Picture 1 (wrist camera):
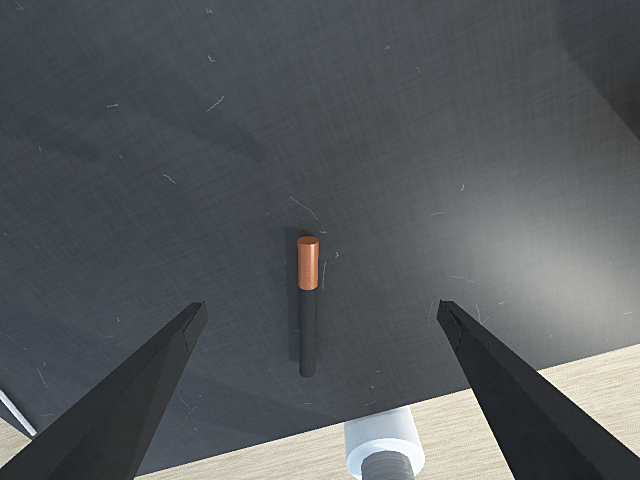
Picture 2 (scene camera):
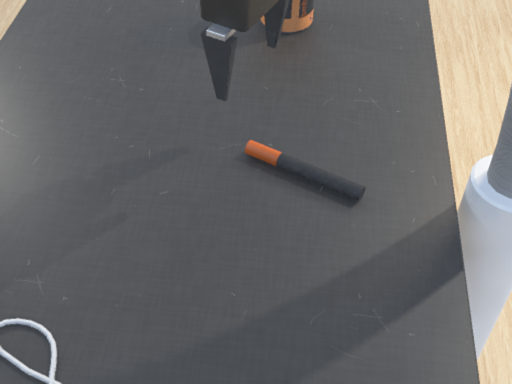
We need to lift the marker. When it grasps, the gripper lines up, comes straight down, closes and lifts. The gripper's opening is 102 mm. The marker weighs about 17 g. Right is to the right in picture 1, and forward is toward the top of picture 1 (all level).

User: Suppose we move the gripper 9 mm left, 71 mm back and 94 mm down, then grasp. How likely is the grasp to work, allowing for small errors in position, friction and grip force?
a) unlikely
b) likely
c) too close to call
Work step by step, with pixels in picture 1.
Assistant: Open fingertips: [251, 306] and [369, 306]
Their height above the table: 8 mm
Way in: clear.
The fingers overlap it by 8 mm from their tips.
Width at the pads: 15 mm
Once gripped, the pads press on it head-on.
Weight: about 17 g
Center of mass: [307, 313], 7 mm horizontally from the middle of where it's gripped
The pads can hold that.
Answer: b

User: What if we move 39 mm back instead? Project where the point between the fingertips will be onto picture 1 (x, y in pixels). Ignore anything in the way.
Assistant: [321, 373]
